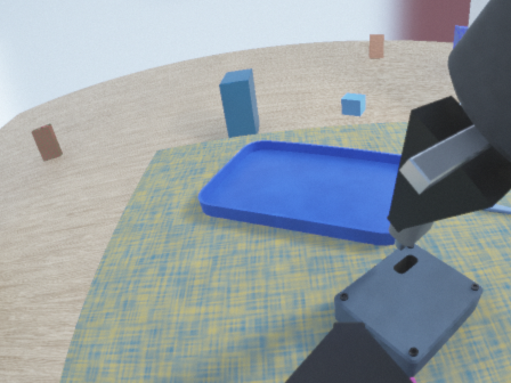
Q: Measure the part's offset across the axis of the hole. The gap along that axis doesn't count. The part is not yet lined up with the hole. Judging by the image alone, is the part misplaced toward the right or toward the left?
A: Toward the left
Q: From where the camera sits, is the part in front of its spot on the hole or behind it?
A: behind
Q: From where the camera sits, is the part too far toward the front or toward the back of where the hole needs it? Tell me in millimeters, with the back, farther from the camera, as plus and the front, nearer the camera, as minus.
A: +2.1 mm
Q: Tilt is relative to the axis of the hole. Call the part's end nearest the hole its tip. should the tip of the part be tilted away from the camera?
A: no
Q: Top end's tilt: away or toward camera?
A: toward
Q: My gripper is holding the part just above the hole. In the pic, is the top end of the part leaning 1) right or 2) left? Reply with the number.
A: 1
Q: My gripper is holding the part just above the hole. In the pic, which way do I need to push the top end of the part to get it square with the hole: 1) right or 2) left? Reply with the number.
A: 2
